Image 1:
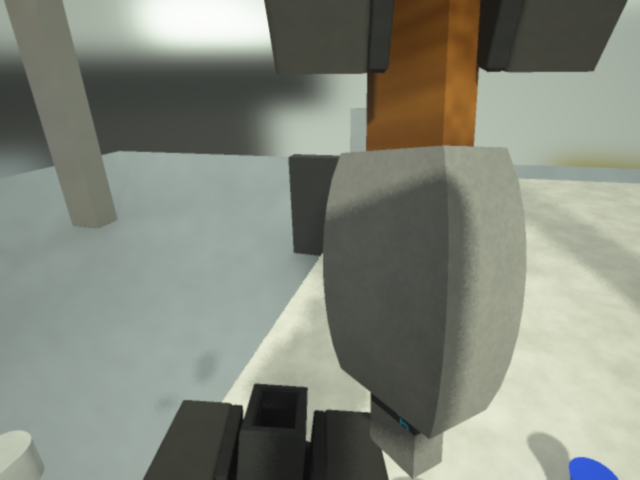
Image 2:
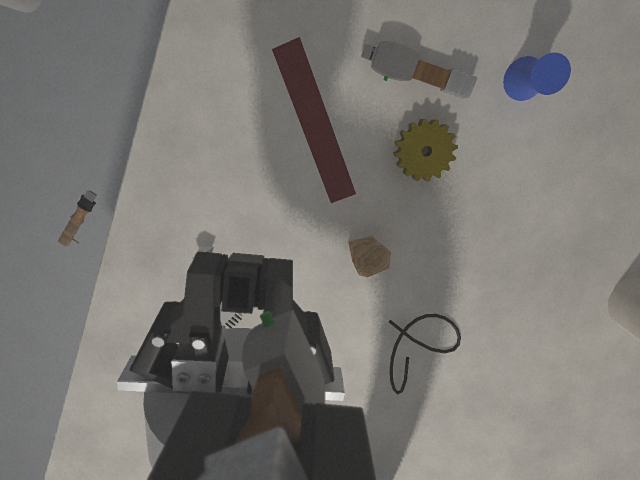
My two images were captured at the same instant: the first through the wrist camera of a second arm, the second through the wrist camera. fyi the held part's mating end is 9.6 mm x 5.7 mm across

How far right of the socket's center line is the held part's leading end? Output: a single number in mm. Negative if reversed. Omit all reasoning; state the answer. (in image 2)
20.9

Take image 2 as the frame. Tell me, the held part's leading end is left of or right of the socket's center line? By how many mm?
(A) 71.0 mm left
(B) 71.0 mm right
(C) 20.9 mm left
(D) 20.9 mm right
D

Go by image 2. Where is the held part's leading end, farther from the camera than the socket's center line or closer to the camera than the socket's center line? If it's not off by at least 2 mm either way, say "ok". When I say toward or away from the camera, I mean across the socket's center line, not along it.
farther

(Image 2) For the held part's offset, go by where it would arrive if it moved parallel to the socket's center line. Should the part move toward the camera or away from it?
toward

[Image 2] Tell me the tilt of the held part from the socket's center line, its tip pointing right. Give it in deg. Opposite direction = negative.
5

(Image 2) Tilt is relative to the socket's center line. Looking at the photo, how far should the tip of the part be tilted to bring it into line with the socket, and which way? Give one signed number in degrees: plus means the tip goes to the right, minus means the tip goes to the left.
-5°

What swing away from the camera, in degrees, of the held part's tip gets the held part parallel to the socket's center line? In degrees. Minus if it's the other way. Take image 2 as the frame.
1

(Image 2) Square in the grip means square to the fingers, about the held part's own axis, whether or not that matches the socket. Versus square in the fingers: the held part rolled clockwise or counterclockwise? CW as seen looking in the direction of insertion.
counterclockwise

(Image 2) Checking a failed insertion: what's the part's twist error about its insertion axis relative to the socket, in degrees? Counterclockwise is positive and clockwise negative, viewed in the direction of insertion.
30°

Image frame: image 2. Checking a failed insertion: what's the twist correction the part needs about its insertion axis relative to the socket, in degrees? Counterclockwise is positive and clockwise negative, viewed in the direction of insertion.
-30°

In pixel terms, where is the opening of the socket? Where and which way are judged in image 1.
(277,406)

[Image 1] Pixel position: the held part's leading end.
(404,451)

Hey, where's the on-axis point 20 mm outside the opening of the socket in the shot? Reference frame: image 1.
(284,302)

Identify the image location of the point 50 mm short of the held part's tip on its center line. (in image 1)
(416,109)

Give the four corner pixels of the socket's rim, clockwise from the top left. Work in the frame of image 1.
(262,388), (297,390), (294,427), (253,424)

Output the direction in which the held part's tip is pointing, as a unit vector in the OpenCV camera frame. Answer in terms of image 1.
[0.01, 0.98, 0.19]

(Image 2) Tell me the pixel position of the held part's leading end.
(292,330)

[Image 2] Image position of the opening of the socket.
(238,292)

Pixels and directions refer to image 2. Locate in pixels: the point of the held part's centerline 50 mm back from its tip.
(278,408)

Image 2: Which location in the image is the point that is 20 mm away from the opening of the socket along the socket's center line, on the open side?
(230,308)

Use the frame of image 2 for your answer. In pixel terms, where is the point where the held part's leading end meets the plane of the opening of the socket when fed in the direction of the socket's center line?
(292,328)

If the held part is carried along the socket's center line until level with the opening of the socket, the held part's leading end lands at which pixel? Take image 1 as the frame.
(402,461)
